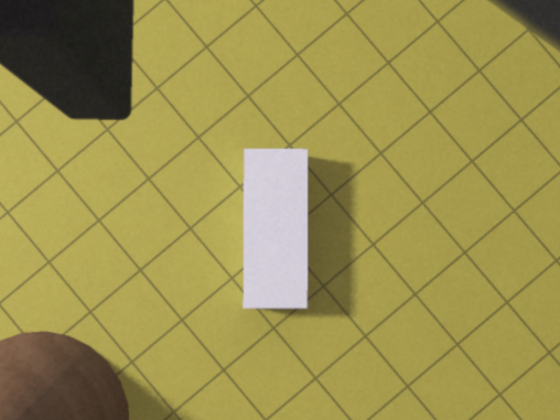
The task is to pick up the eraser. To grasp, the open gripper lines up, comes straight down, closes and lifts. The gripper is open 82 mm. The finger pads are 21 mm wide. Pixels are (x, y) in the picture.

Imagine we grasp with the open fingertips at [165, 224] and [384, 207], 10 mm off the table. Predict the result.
It's held firmly, and lifts cleanly.
